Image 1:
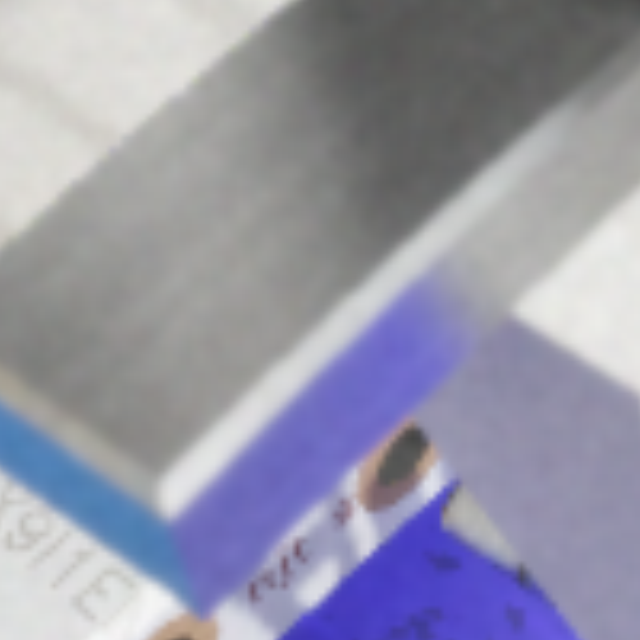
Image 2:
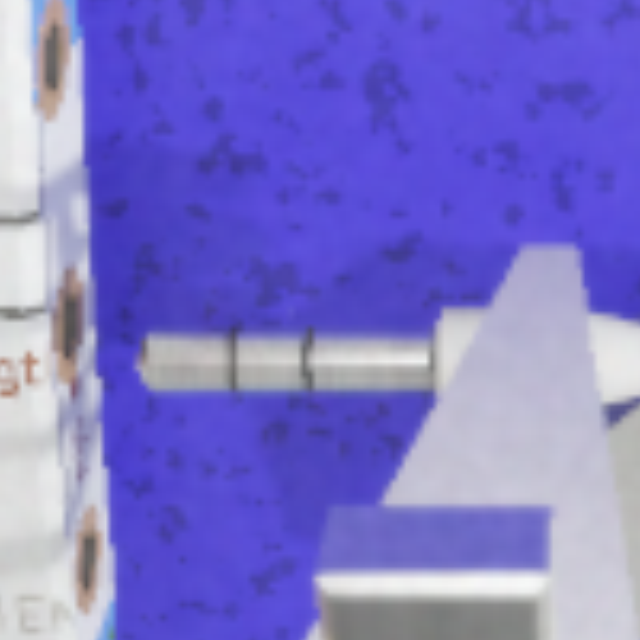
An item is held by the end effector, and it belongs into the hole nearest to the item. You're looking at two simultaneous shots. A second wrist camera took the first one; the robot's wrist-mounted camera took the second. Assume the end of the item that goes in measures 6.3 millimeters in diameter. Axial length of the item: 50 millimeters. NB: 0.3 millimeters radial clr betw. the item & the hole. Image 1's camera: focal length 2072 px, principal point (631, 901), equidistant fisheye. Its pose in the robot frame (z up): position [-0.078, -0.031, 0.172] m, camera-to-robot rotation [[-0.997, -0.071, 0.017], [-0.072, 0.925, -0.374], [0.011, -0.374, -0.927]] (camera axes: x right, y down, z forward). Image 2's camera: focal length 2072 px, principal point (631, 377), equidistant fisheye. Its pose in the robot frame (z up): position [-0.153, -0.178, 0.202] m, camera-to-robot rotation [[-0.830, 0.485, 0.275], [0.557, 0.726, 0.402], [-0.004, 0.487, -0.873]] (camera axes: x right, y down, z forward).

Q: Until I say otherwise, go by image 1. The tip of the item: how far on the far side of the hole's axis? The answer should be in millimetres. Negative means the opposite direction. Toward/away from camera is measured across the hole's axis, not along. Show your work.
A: Image 1: tip at (458, 498), hole at (405, 453)
Image 2: tip at (143, 360), hole at (68, 324)
Let g be the gap along the axis, d the offset away from image 1's camera, and s the offset downward in image 1
s ≈ 0.3 mm
In image 1 it looks 5.9 mm out along the axis: 0.89 g + 0.45 d = 5.9
In image 2 it looks 3.1 mm across the axis (down is positive): -0.79 d + 0.62 s = 3.1
Solving: g = 8.5 mm, d = -3.7 mm
Answer: -3.7

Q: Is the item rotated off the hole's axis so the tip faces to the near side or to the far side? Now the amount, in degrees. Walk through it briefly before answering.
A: If it were straight, the item would be seen about 65° from end-on
It's seen about 67° from end-on
Its rear end leans 67 - 65 = 2° to the far side, so its tip points to the near side
Answer: near side, 2 degrees
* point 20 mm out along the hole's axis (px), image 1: (573, 583)
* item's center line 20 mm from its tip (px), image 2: (341, 359)
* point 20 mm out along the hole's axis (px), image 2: (262, 336)
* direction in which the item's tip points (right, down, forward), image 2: [-1.00, 0.00, 0.00]
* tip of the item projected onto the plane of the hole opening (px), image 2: (62, 355)
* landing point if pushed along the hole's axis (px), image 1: (388, 444)
